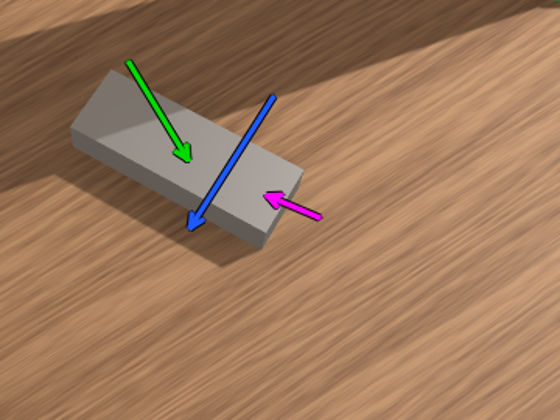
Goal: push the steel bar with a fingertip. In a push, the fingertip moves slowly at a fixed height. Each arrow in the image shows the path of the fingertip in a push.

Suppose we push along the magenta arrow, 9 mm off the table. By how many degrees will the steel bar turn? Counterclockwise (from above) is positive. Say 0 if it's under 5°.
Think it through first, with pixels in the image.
The push goes from [319, 217] to [267, 195].
In the image, it goes mostly left.
The center of mass is at [185, 157].
The push's line passes through the center of mass.
Pushing left, through the center of mass, slides it with almost no turn.
Answer: 0
